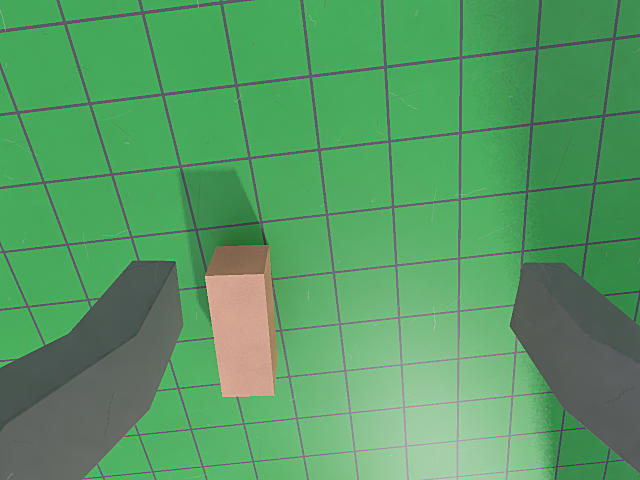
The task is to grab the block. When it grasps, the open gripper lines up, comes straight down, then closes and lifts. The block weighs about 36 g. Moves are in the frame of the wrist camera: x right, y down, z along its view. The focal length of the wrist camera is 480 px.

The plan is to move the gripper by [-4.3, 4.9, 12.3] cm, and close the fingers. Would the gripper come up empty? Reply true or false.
false

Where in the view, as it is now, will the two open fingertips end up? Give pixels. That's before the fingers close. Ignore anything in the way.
[165, 366] and [326, 366]
